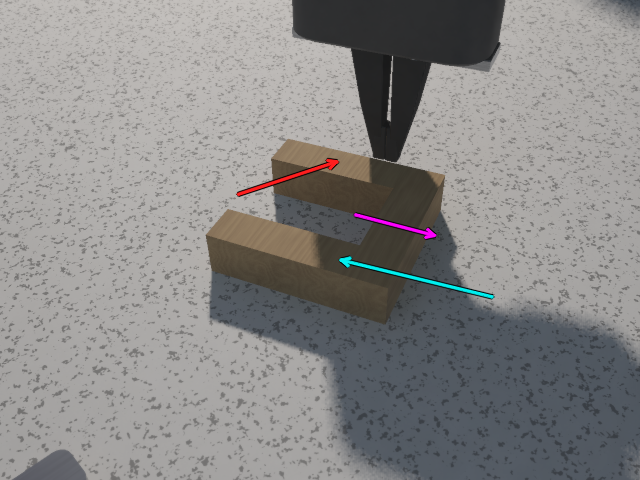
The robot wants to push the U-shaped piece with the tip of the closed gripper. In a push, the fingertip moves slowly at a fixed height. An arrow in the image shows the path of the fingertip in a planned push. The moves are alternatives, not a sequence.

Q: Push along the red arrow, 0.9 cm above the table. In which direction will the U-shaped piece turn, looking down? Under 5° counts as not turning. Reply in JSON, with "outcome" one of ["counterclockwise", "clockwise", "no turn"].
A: {"outcome": "clockwise"}

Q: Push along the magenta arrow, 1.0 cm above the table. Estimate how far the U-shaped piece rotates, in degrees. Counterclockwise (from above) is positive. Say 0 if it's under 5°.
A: -11

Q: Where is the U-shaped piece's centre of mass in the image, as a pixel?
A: [344, 225]
